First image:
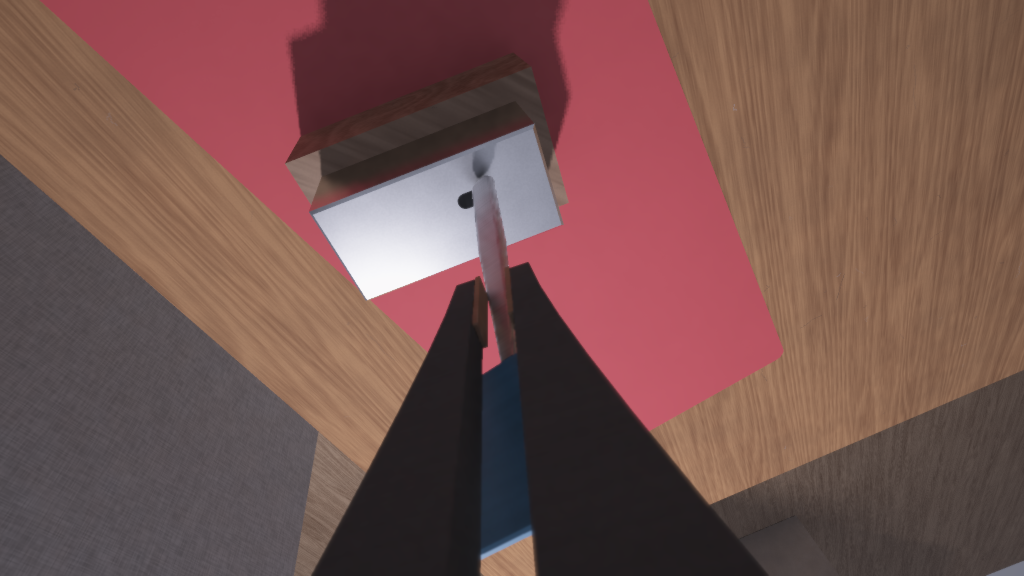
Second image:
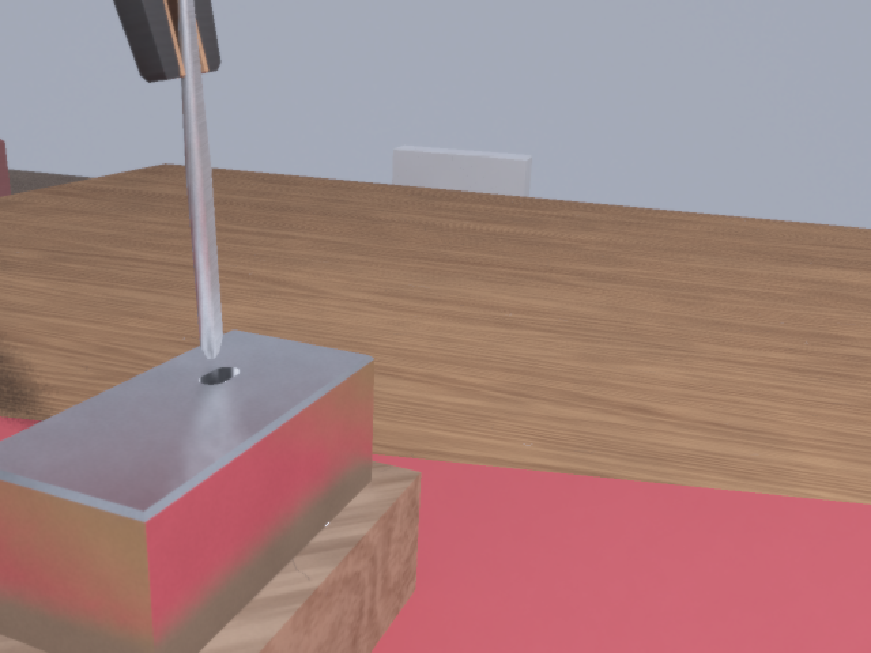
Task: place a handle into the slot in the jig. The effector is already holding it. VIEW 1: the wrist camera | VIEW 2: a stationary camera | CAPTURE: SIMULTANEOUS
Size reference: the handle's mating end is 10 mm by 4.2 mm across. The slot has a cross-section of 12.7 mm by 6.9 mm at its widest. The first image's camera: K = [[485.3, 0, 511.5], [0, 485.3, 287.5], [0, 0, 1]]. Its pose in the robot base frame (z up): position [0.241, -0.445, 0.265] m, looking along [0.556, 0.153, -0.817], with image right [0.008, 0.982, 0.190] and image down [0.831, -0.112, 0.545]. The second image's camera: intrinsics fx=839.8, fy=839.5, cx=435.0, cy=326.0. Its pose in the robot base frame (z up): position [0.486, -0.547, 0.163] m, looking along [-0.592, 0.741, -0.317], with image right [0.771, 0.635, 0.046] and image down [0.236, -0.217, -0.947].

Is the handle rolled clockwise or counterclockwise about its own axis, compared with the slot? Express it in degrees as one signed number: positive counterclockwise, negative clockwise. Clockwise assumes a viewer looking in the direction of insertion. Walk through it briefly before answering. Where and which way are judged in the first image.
Across its leading end, its midline runs from [476, 185] to [488, 176]
Matched to the slot, that would run from [475, 183] to [489, 178]
So it's rolled about 20° counterclockwise
=> 20
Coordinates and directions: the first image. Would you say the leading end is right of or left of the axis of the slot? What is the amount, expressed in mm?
right, 5.9 mm
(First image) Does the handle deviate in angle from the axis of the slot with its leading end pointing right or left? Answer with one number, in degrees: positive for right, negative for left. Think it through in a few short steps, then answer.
Leading end at [482, 181]
50 mm back along its center line: [492, 248]
If it were straight, that would be at [504, 240]
The difference has a component of 14.5 px left
At about 3.21 px/mm, that's 14.5 / 3.21 = 4.5 mm
Its back end leans asin(4.5 / 50) = 5° that way, so its leading end points right
=> 5
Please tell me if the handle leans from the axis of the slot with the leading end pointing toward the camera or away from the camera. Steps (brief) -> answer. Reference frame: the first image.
Leading end at [482, 181]
50 mm back along its center line: [492, 248]
If it were straight, that would be at [504, 240]
The difference has a component of 4.4 px away from the camera
At about 2.8 px/mm, that's 4.4 / 2.8 = 1.6 mm
Its back end leans asin(1.6 / 50) = 2° that way, so its leading end points toward the camera
=> toward
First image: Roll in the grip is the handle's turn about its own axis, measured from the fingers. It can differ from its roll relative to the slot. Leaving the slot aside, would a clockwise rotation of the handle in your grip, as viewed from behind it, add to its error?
No
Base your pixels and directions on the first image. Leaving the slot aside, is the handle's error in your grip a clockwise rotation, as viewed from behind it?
No
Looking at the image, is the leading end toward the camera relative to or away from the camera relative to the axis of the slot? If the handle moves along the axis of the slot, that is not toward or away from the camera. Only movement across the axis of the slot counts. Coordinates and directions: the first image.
toward
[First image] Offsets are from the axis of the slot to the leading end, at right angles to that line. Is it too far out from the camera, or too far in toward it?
Too far in toward the camera, 6.7 mm.
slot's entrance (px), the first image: [472, 198]
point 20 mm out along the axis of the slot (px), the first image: [479, 219]
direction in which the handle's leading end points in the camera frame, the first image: [-0.11, -0.60, 0.80]
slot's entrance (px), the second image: [219, 375]
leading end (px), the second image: [212, 354]
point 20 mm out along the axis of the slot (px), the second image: [216, 300]
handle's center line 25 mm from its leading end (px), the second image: [205, 264]
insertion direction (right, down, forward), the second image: [-0.05, 0.95, 0.32]
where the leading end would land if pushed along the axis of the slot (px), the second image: [213, 363]
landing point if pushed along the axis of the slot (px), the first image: [481, 178]
